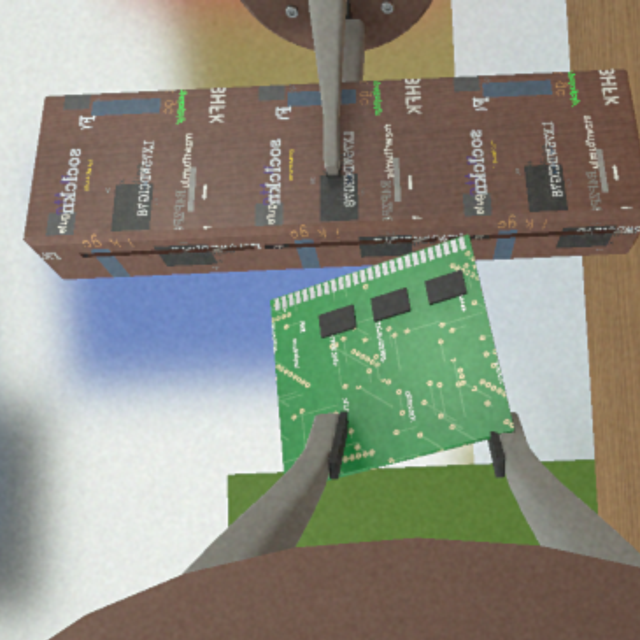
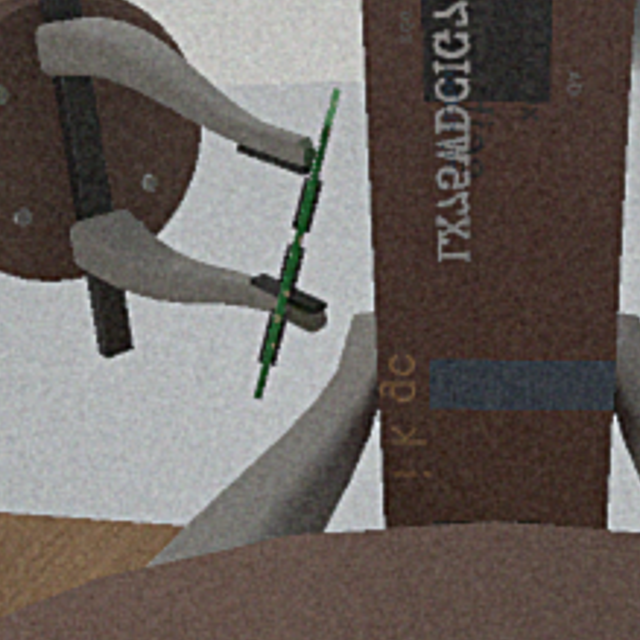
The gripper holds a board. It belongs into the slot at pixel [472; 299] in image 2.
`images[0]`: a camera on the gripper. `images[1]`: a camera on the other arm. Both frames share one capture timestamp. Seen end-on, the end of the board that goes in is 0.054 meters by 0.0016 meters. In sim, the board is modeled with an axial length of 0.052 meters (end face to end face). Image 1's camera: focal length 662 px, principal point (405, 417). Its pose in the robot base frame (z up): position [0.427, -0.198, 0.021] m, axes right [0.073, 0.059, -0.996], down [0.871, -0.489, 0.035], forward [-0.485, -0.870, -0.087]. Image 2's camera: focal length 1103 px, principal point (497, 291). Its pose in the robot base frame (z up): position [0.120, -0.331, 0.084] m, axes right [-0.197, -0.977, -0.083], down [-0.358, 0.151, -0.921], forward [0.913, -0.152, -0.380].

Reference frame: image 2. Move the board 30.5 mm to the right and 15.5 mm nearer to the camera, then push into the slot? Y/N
No. Tilt the board's back end 4.3 deg to the right and 7.6 deg nearer to the camera, pivoting on its leading end. Roll it 16.7 deg clockwise, as seen from its back end. Then make that move, and guide it straight in.

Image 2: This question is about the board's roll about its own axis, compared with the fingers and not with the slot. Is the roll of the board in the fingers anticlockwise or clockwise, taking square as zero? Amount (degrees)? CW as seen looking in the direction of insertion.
17.1 deg anticlockwise
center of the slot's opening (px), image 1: (351, 243)
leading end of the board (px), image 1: (366, 269)
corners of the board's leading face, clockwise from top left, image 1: (272, 298), (465, 234), (467, 238), (275, 301)
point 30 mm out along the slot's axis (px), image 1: (352, 330)
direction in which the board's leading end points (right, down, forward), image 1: [-0.15, -0.90, 0.40]
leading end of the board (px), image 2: (291, 266)
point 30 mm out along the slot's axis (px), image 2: (476, 232)
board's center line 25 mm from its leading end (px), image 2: (300, 233)
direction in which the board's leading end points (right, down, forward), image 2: [0.11, 0.29, -0.95]
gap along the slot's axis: 29.3 mm
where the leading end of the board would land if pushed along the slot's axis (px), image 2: (259, 336)
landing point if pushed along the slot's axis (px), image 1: (363, 172)

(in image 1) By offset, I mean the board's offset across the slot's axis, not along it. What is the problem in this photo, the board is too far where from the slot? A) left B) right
B

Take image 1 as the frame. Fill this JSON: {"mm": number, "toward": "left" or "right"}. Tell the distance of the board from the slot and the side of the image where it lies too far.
{"mm": 4.2, "toward": "right"}

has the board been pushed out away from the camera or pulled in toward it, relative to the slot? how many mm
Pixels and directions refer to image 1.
pulled in toward the camera, 34.0 mm
